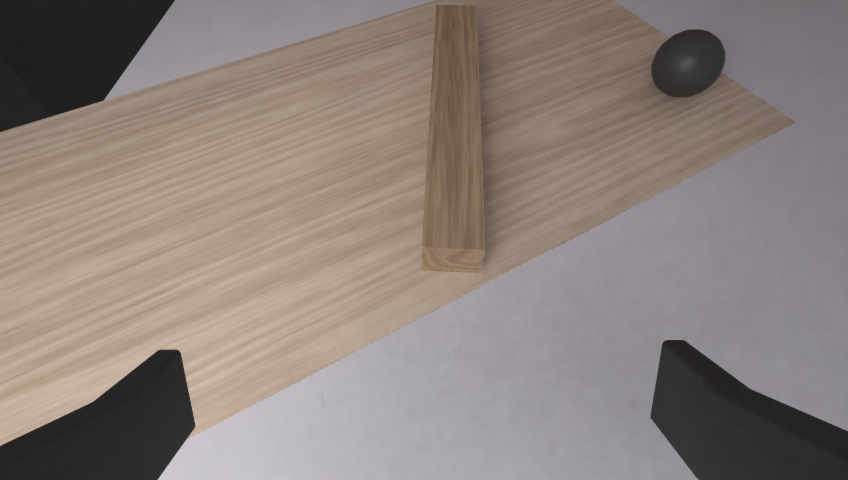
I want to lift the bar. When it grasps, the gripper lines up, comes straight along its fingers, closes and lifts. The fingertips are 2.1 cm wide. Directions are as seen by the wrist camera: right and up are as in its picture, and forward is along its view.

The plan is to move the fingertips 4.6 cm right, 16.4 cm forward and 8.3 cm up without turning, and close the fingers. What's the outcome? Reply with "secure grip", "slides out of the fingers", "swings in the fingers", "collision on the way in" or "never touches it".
secure grip
